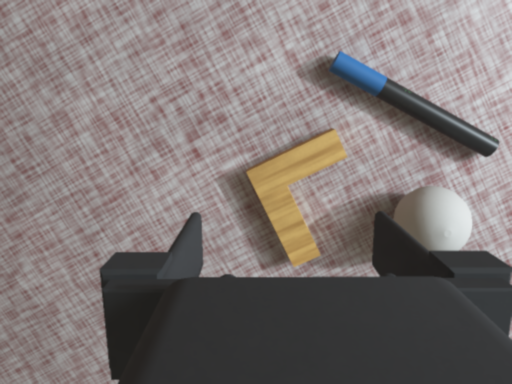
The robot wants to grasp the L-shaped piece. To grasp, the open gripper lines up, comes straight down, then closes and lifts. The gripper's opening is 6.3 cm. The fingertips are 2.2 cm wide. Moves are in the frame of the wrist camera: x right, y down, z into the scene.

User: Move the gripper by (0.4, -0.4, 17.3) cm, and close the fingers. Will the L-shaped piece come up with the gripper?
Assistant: Yes.

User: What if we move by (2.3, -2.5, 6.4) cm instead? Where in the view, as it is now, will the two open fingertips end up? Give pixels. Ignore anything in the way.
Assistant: (261, 178) and (379, 177)

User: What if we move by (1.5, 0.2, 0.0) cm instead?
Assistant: (241, 244) and (411, 243)

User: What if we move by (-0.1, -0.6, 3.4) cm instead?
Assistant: (210, 218) and (348, 217)

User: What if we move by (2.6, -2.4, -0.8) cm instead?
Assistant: (274, 174) and (454, 172)

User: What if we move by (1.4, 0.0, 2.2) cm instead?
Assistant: (243, 233) and (390, 232)

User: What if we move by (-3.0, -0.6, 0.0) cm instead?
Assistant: (122, 224) and (291, 223)

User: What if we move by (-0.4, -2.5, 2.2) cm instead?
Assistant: (201, 175) and (348, 174)

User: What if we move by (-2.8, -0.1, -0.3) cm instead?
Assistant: (125, 237) and (297, 236)
